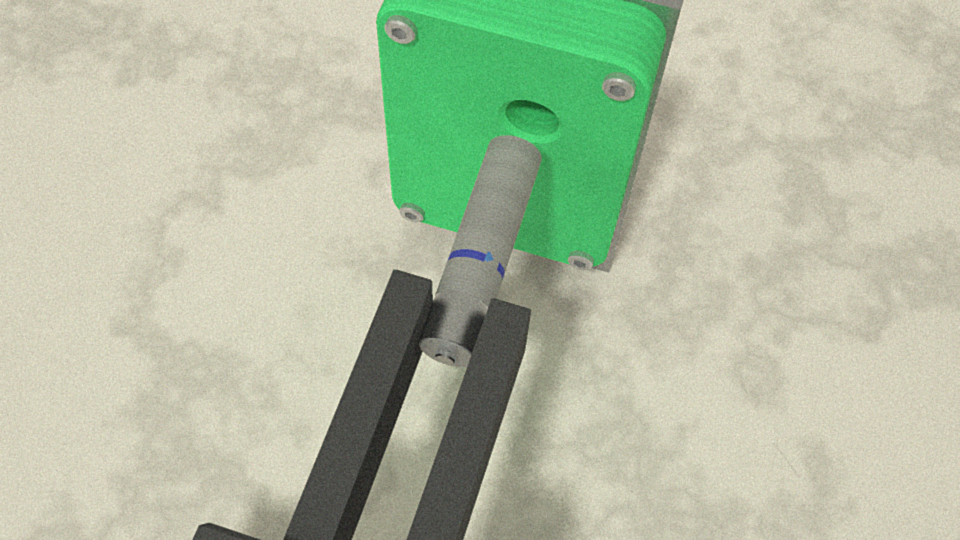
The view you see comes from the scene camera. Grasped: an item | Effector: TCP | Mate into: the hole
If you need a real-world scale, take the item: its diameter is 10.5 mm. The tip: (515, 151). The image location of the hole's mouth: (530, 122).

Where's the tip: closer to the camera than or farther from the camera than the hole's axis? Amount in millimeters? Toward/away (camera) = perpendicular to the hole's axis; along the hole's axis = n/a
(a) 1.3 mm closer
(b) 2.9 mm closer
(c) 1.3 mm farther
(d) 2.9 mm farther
a

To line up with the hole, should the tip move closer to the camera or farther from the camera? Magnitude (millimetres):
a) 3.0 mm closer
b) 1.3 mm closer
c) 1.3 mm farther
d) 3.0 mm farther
c

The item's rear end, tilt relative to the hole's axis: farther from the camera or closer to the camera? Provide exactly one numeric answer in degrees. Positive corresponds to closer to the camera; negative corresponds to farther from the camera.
0

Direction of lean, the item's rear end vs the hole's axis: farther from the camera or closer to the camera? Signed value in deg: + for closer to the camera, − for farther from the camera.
0

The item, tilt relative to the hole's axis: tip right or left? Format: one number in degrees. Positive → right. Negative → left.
-1
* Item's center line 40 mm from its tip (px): (453, 333)
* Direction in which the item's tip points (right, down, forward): [0.28, -0.84, 0.47]
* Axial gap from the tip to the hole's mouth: 8.4 mm
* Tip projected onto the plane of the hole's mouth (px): (527, 117)
